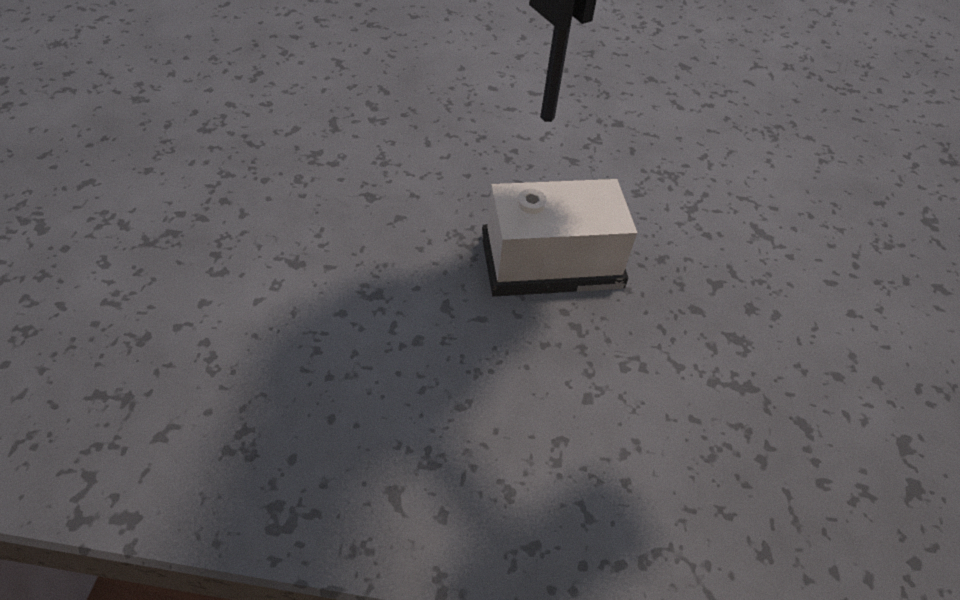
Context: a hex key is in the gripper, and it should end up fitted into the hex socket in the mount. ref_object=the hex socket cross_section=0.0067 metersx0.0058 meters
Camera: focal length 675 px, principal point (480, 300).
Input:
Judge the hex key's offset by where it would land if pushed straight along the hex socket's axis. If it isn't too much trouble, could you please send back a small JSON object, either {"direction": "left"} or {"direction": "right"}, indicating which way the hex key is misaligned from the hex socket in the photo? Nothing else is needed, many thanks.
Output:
{"direction": "right"}
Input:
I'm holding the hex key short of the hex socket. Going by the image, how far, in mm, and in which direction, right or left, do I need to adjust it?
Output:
0.8 mm, left
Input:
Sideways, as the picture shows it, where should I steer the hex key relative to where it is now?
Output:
Further left
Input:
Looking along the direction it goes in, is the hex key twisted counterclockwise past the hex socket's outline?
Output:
Yes.
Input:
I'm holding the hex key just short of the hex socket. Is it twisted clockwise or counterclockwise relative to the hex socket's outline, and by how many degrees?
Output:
Counterclockwise, 24 degrees.
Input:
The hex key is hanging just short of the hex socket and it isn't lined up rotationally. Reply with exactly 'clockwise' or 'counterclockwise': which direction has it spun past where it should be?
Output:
counterclockwise
